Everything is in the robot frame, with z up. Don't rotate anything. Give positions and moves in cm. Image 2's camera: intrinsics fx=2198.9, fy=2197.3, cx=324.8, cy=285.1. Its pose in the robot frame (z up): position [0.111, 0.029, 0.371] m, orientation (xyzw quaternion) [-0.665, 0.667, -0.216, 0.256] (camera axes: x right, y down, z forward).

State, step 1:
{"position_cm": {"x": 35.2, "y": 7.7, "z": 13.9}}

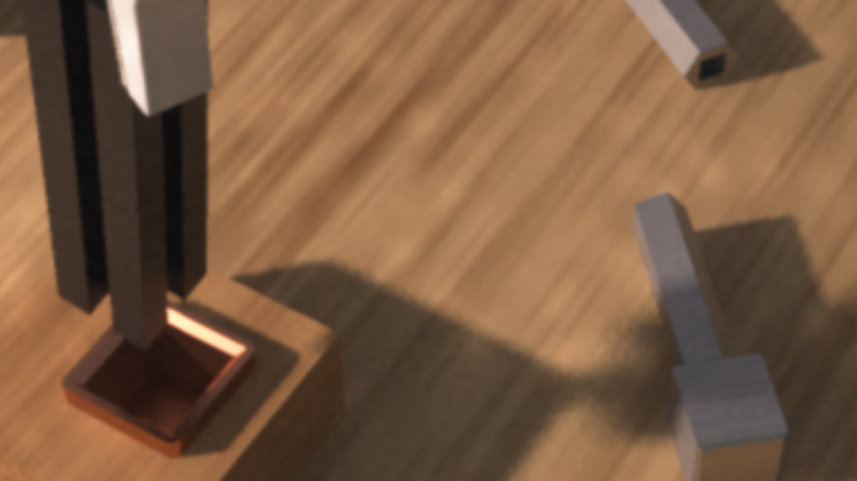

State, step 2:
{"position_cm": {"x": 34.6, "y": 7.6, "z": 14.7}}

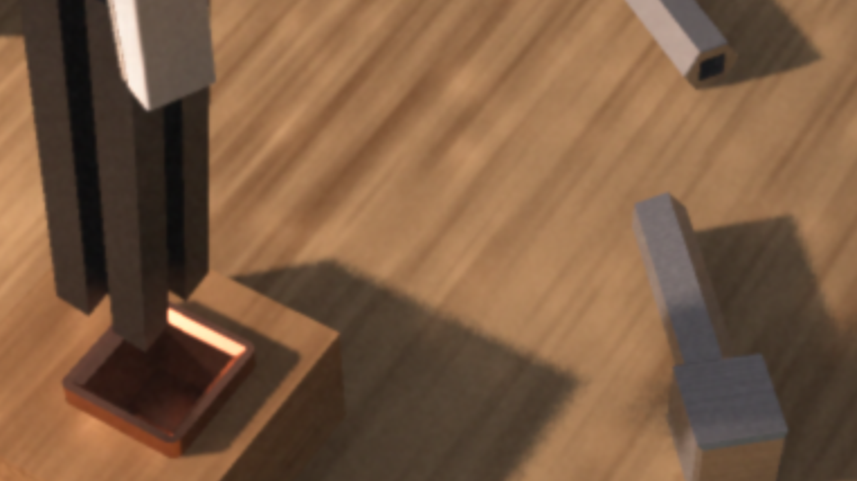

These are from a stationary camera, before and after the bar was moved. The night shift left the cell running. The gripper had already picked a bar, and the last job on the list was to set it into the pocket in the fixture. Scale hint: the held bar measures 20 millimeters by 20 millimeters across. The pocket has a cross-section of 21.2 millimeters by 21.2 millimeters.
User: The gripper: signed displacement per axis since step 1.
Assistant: {"x": -0.6, "y": -0.1, "z": 0.8}
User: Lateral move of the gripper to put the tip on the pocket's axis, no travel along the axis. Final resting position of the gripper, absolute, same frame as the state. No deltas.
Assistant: {"x": 34.8, "y": 7.5, "z": 14.7}
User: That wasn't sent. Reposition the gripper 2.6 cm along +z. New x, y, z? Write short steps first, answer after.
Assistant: Now at {"x": 34.6, "y": 7.6, "z": 14.7}
Move by {"x": 0.0, "y": 0.0, "z": 2.6}
x: 34.6 + 0.0 = 34.6
y: 7.6 + 0.0 = 7.6
z: 14.7 + 2.6 = 17.3
=> {"x": 34.6, "y": 7.6, "z": 17.3}
